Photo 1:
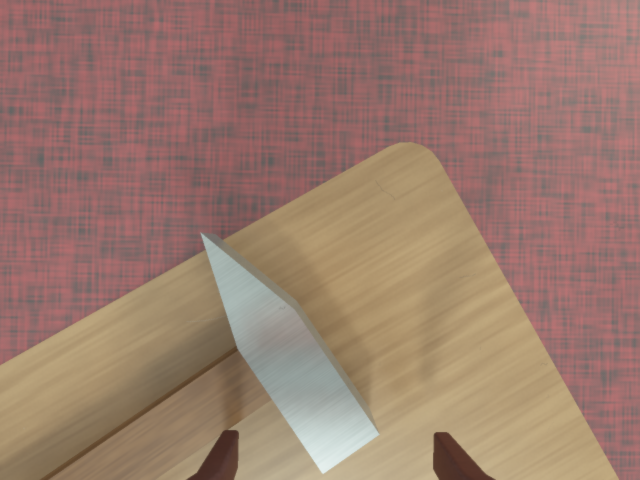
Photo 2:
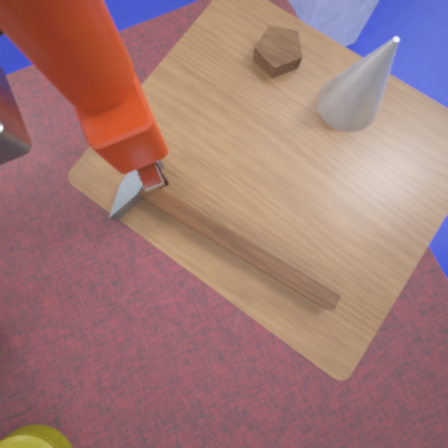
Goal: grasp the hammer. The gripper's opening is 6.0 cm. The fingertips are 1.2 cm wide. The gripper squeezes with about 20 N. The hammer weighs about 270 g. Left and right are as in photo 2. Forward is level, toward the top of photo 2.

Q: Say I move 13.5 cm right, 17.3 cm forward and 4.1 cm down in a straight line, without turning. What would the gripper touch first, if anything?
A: The table
